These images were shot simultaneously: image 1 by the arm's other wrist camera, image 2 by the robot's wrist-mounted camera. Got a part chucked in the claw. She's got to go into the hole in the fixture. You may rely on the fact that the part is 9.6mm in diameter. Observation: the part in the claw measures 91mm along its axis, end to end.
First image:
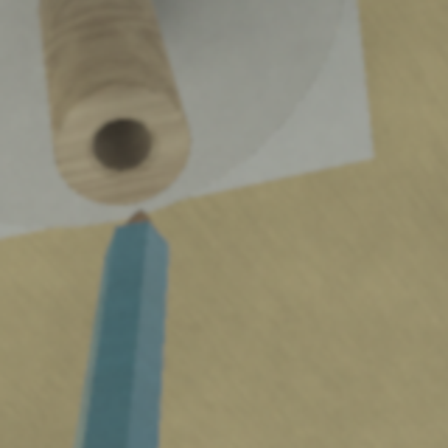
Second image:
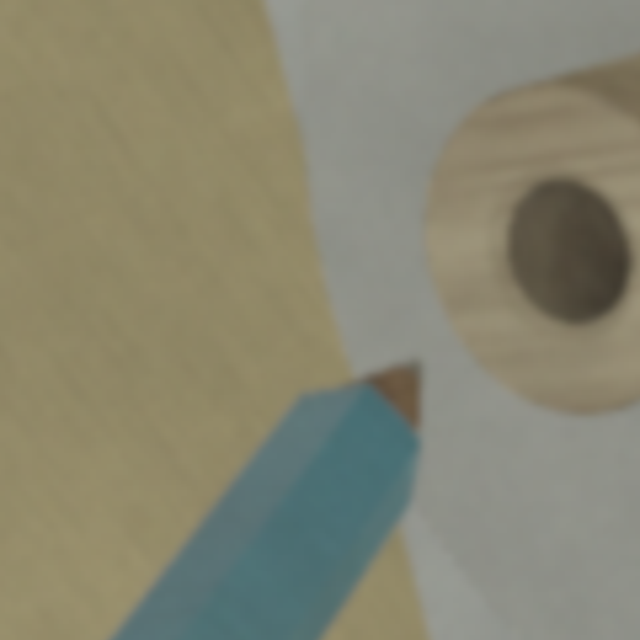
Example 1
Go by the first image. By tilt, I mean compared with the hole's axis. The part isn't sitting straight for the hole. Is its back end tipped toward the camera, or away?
Toward

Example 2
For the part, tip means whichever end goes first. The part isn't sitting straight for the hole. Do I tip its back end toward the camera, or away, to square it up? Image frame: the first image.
Away

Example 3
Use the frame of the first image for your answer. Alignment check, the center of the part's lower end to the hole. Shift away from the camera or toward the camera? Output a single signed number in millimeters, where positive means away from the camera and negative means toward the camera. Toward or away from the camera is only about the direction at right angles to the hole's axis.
3

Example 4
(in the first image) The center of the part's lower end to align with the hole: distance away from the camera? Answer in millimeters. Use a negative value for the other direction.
3
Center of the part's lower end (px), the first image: (141,211)
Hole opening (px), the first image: (123,147)
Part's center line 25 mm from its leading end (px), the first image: (133,283)
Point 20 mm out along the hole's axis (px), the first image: (135,211)
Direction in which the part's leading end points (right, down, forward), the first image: [0.00, -0.27, 0.96]
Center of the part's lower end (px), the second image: (416,365)
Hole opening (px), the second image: (562,255)
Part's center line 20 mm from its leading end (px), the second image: (328,488)
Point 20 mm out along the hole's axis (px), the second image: (447,303)
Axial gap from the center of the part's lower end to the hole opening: 25 mm
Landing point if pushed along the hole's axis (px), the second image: (562,299)
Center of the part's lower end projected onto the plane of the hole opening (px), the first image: (124,131)

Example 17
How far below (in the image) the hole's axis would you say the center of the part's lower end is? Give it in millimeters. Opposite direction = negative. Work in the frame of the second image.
3

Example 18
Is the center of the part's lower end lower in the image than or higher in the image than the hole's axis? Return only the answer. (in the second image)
Lower
